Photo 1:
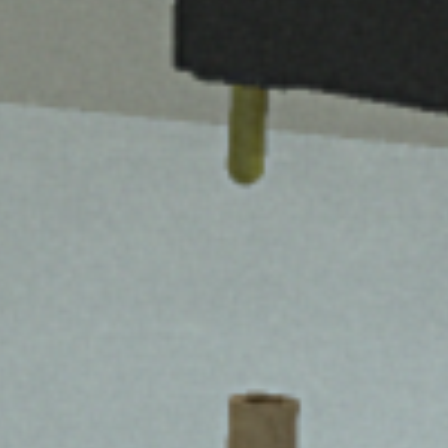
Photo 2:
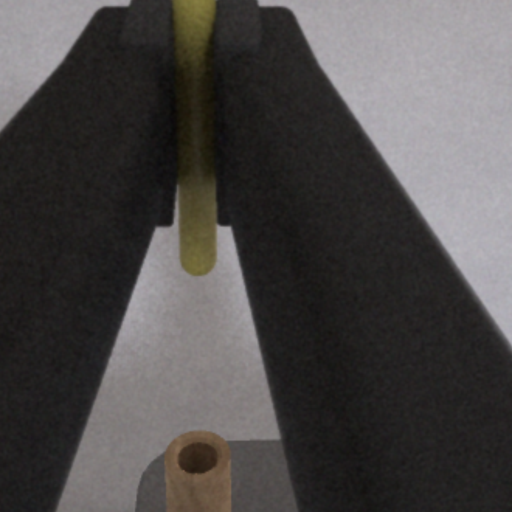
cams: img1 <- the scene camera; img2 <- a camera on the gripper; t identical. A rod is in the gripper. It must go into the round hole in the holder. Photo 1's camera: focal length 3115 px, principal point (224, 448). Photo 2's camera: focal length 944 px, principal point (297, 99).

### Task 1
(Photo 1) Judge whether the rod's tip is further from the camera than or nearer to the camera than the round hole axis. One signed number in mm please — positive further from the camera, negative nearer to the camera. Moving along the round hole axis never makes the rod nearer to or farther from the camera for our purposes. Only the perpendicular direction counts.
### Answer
+3.6

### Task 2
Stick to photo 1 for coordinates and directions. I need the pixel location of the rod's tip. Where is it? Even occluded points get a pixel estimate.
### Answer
(244, 185)

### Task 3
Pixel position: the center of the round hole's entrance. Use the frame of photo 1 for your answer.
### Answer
(264, 399)

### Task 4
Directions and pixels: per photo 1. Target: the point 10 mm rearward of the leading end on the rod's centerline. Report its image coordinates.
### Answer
(248, 116)

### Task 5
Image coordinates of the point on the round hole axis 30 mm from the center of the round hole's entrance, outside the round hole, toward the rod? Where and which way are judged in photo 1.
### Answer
(274, 195)

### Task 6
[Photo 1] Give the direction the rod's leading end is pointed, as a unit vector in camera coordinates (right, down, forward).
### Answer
[-0.05, 0.98, 0.21]

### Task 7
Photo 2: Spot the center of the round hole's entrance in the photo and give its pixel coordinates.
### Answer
(197, 455)

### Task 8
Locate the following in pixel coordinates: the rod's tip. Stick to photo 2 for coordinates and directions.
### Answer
(198, 272)

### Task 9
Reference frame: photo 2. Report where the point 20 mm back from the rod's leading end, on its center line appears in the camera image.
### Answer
(196, 154)

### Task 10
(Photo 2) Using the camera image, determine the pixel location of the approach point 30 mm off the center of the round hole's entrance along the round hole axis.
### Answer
(193, 300)

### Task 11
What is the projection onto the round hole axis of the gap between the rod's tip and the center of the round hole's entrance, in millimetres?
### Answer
30.8

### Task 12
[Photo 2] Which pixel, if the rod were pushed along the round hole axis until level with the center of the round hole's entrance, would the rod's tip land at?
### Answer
(202, 427)

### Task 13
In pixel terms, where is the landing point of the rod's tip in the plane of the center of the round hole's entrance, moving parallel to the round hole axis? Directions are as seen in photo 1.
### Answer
(234, 393)
